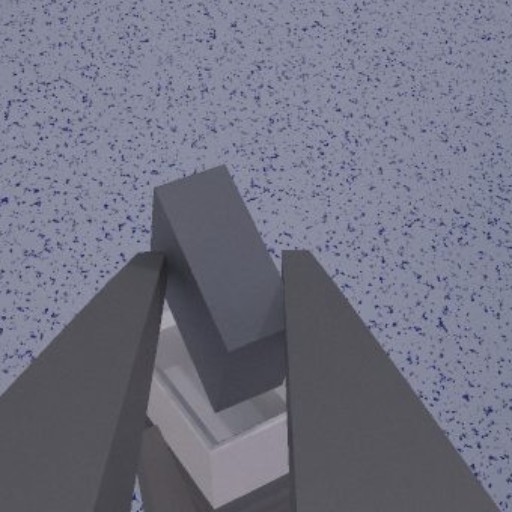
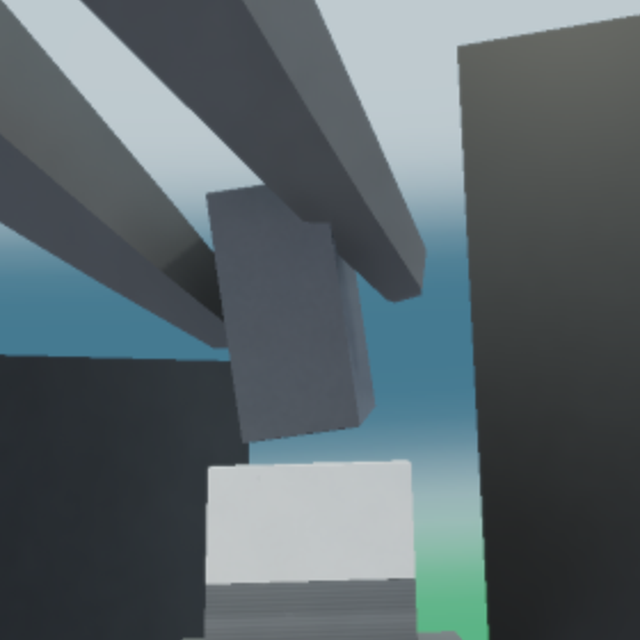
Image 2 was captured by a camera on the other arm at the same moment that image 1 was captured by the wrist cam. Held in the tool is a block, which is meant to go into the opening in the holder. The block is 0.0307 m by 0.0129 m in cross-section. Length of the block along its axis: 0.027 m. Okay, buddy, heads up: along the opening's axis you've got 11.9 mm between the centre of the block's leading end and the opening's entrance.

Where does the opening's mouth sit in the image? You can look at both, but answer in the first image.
[210, 364]
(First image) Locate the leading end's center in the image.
[214, 322]
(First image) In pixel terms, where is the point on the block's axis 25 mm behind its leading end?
[225, 259]
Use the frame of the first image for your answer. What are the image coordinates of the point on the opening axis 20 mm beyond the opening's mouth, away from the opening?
[204, 276]
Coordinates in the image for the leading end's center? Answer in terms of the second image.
[314, 423]
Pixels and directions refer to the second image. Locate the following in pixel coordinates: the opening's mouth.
[317, 527]
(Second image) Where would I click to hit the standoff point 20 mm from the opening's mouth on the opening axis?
[315, 372]
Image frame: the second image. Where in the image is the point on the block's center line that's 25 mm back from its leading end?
[283, 212]
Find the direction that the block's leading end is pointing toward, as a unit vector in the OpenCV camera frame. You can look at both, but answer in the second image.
[0.15, 0.99, 0.02]
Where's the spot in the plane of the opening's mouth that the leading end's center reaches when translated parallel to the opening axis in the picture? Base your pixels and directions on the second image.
[315, 518]
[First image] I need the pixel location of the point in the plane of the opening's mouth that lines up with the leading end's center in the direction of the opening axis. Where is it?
[217, 373]
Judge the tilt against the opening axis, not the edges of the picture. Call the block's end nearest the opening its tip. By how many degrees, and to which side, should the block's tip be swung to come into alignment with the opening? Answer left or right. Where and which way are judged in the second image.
8 degrees, left
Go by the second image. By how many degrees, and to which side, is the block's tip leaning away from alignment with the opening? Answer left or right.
8 degrees, right
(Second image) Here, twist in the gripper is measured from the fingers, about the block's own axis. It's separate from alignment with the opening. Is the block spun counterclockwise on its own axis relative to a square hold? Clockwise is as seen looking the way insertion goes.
yes
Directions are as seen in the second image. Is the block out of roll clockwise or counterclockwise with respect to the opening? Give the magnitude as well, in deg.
clockwise, 5°
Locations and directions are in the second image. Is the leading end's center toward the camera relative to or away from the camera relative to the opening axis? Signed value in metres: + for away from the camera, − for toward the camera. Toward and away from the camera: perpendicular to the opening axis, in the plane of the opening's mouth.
-0.0029
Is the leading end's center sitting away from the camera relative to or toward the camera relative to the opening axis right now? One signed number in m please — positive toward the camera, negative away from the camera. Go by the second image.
0.0029
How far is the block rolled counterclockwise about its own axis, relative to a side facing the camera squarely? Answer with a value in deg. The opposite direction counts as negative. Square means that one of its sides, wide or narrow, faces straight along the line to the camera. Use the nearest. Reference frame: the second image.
-6
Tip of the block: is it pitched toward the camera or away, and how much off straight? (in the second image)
Away, 28°
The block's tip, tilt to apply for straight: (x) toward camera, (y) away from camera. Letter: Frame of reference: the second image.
x
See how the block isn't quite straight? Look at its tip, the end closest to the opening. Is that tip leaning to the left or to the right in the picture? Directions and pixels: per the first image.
Left
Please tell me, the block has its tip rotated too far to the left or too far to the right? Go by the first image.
Too far to the left.
